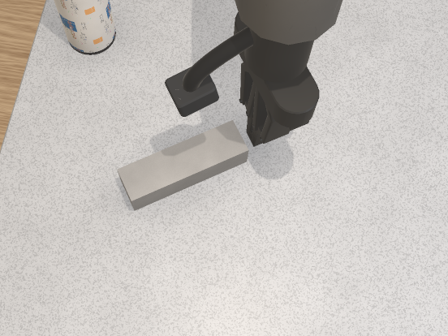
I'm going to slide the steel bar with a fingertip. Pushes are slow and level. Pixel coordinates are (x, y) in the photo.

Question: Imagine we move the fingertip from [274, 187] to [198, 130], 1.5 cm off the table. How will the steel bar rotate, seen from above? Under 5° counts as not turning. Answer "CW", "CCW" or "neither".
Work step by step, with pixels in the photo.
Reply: In the photo, it goes mostly left.
The center of mass is at [183, 165].
The push's line passes above the center of mass.
Pushing left, above the center of mass, turns it counterclockwise.
Answer: CCW
